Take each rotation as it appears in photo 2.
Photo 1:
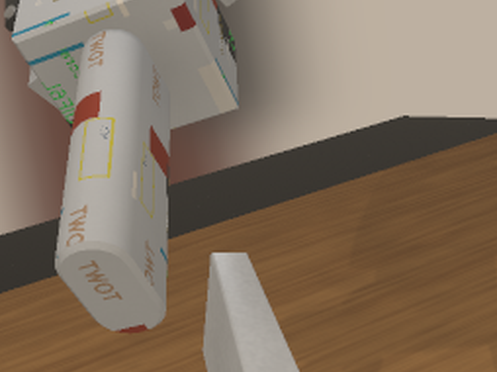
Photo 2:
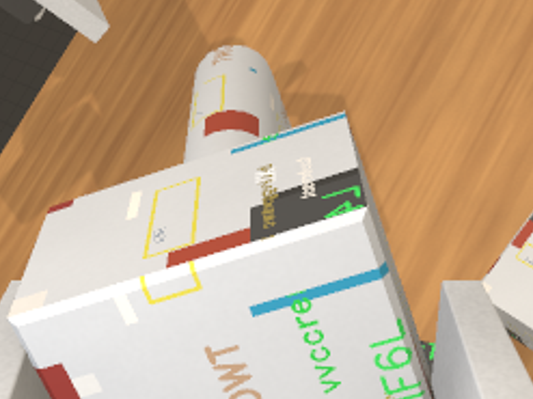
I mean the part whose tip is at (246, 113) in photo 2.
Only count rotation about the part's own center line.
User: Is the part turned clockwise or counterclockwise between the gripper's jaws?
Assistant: Counterclockwise
